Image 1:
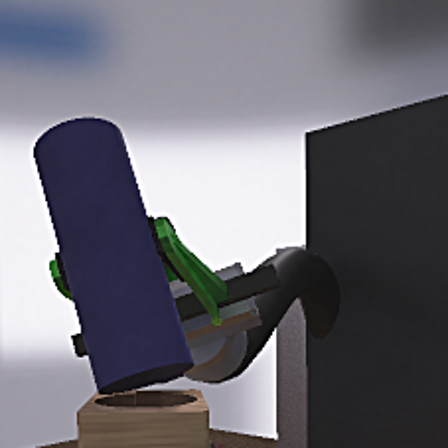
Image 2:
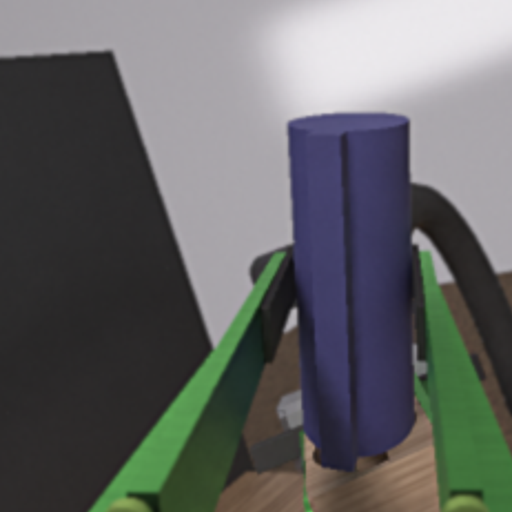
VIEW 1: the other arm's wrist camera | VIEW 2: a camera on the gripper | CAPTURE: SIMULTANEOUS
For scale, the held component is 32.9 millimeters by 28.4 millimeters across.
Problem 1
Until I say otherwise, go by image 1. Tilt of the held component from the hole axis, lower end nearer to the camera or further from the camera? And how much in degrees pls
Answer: Nearer, 16 deg

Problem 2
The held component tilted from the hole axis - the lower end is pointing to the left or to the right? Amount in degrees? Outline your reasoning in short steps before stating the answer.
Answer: Lower end at (146, 379)
50 mm back along its center line: (100, 222)
If it were straight, that would be at (143, 201)
The difference has a component of 44.9 px to the left
At about 3.45 px/mm, that's 44.9 / 3.45 = 13.0 mm
Its back end leans asin(13.0 / 50) = 15° that way, so its lower end points to the right
Final answer: Right, 15 deg

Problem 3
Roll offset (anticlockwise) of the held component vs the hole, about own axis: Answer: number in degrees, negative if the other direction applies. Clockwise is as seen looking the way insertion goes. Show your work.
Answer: Across its lower end, its midline runs from (106, 394) to (189, 362)
Matched to the hole, that would run from (99, 393) to (193, 364)
So it's rolled about 24° clockwise
Final answer: -24
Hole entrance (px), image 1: (146, 399)
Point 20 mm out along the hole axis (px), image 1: (145, 328)
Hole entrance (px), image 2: (364, 434)
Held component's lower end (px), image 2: (358, 418)
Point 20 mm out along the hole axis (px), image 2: (339, 360)
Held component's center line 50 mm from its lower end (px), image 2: (352, 229)
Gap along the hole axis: 5.4 mm
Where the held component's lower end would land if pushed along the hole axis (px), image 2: (366, 439)
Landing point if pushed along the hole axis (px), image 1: (147, 397)
